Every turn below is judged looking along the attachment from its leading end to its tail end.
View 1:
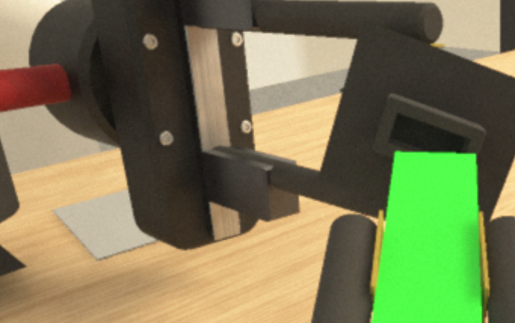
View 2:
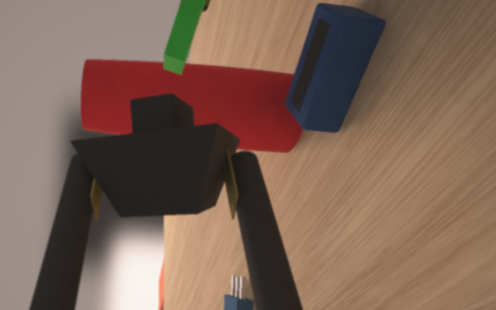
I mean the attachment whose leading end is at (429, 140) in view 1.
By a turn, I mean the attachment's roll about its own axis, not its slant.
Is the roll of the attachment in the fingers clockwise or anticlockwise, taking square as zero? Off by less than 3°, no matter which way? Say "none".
clockwise
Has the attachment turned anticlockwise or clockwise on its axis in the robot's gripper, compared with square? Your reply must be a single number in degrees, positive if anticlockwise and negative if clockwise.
-18
